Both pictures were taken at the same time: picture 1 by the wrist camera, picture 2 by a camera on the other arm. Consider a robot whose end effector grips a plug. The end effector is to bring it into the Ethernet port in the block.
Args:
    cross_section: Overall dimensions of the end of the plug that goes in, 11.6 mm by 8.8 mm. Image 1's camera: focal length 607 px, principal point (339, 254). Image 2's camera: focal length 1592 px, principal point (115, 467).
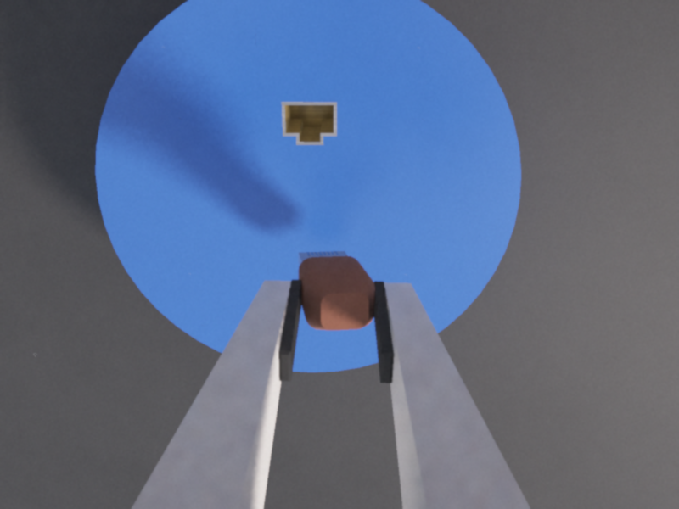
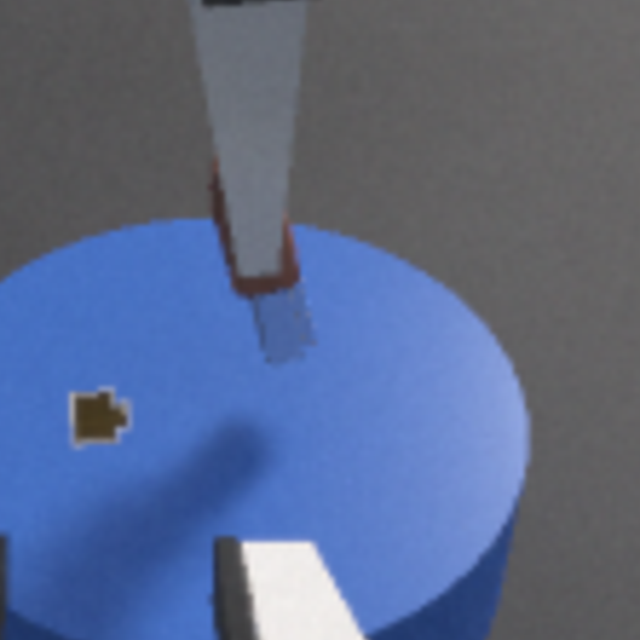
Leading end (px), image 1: (321, 264)
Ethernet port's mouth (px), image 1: (309, 119)
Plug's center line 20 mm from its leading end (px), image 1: (332, 286)
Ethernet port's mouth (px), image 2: (93, 417)
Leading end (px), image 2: (283, 344)
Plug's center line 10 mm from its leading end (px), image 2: (271, 297)
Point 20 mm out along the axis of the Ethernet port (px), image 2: (86, 333)
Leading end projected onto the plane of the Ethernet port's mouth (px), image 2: (282, 392)
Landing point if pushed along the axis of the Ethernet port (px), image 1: (322, 245)

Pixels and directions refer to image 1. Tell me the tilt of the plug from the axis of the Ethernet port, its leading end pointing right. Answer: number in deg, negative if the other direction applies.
-7

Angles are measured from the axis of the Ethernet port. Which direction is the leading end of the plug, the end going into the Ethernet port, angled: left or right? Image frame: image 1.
left

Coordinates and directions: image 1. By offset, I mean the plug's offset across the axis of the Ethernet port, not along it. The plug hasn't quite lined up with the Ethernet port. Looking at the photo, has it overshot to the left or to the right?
It has overshot to the right.

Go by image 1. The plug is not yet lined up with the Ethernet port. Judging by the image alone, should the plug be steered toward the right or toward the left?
Toward the left

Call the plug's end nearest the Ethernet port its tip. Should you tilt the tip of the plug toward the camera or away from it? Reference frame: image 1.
toward

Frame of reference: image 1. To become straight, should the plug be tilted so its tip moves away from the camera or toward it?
It should be tilted so its tip moves toward the camera.

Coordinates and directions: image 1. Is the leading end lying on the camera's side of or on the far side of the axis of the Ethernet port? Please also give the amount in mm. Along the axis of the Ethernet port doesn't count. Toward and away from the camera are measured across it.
33.2 mm to the far side

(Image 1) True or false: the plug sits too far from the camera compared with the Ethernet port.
True

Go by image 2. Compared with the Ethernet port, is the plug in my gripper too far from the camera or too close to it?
It's too far from the camera.

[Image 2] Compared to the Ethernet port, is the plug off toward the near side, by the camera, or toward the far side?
Toward the far side, 4.9 mm.
